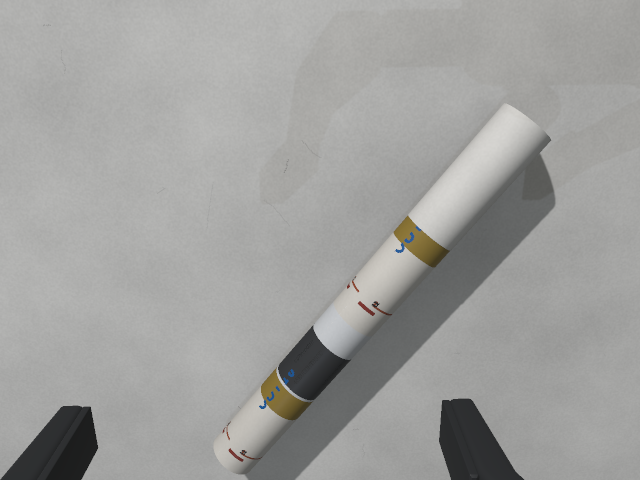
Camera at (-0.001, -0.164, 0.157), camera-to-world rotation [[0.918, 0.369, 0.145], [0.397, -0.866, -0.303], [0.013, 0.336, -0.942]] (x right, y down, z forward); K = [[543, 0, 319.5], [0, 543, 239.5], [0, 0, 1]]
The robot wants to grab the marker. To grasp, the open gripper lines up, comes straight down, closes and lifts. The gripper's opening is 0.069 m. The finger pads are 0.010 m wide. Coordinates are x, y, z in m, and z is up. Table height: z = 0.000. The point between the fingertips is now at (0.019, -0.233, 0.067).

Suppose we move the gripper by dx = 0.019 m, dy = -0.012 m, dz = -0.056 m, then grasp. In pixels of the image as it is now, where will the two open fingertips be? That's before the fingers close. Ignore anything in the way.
(214, 356) and (437, 352)

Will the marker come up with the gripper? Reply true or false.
false

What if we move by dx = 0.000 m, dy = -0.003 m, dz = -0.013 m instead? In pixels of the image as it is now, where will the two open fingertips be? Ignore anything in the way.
(112, 400) and (420, 395)

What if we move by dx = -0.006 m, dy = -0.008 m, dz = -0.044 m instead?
(127, 337) and (373, 333)

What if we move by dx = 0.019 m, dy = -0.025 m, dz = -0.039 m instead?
(188, 424) and (427, 419)

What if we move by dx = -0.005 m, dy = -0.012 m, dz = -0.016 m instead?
(85, 415) and (382, 410)
